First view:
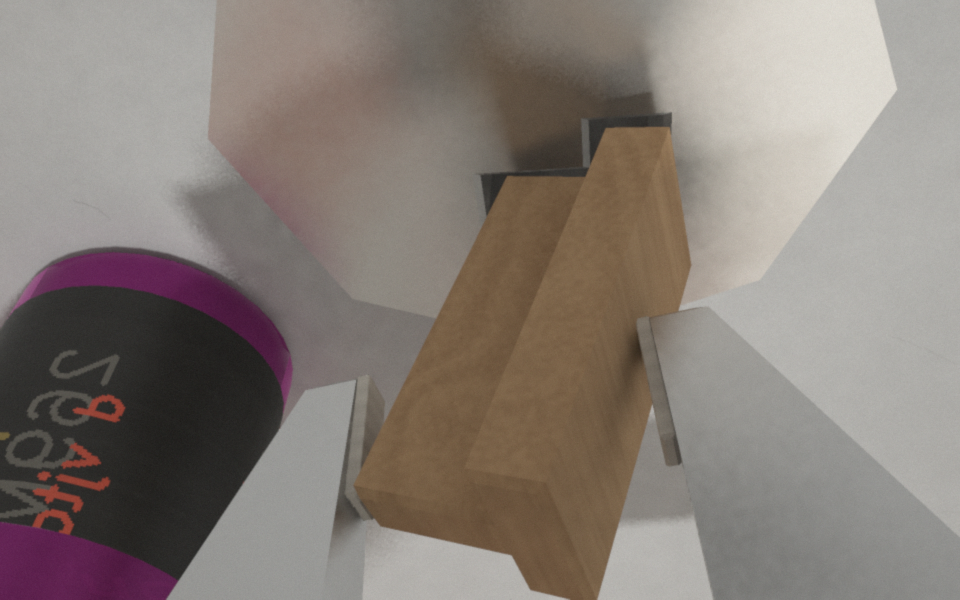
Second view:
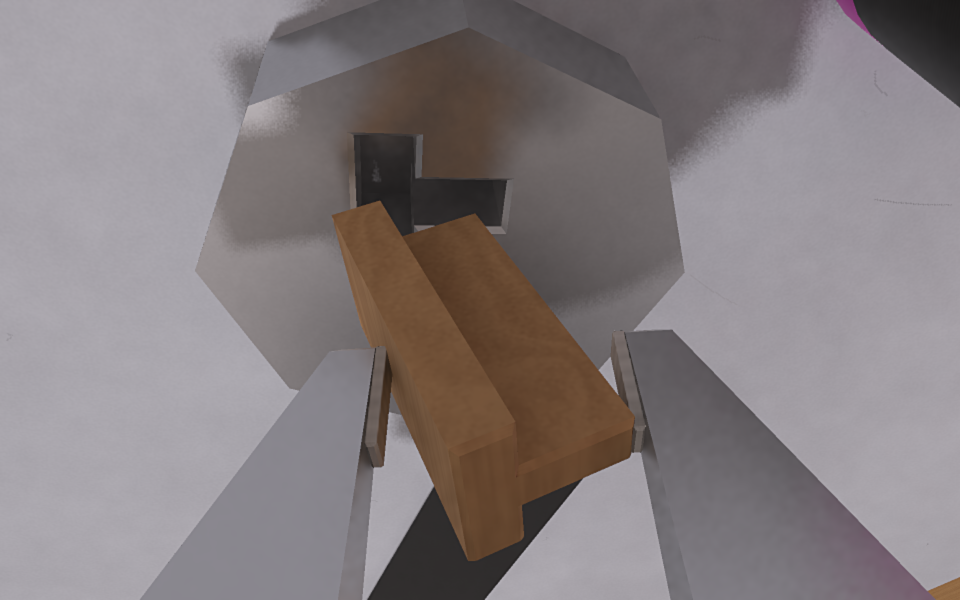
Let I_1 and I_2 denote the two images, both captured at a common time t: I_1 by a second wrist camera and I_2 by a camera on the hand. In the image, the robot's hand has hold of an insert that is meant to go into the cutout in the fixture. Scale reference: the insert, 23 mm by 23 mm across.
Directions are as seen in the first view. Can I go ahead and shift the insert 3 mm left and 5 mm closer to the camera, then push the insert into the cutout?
Not yet. That move goes the wrong way. Tilt the insert's tail end 18 deg right and 4 deg closer to the camera, pivoting on its tip. Twist it 9 deg clockwise, as seen from its tail end. Shift the insert 3 mm left and 5 mm farther from the camera. Then push it straight in.
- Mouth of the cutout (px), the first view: x=571, y=200
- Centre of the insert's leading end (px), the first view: x=595, y=194
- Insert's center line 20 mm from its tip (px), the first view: x=551, y=307
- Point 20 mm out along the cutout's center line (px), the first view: x=574, y=300
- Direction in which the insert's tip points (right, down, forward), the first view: [0.34, -0.74, 0.58]
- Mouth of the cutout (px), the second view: x=431, y=206
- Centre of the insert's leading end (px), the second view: x=412, y=249
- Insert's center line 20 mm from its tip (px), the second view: x=456, y=322
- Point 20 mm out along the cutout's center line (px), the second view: x=437, y=284
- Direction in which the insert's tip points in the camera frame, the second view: [-0.40, -0.58, 0.71]
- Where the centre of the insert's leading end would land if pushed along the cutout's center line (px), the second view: x=411, y=229
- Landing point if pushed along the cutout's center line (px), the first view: x=594, y=170

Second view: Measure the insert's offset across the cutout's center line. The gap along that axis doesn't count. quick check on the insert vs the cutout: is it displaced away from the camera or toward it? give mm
away from the camera, 5 mm

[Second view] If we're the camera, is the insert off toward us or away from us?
away from us
